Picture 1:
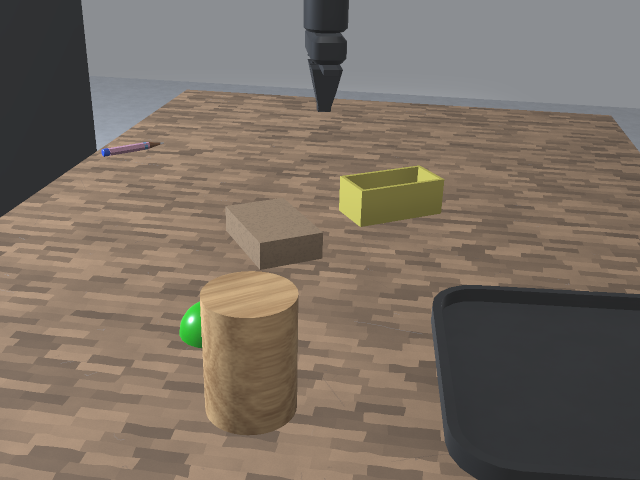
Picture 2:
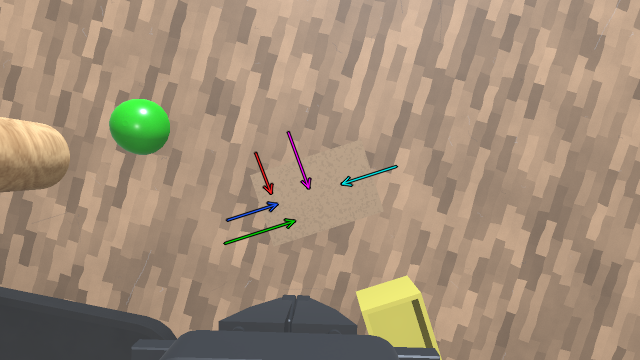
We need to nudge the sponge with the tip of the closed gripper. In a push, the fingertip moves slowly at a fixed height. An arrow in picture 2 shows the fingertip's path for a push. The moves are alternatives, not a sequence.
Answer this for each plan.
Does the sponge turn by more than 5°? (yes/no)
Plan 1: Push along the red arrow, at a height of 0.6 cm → yes
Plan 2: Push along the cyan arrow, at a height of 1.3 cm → no
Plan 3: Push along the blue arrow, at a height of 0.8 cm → no
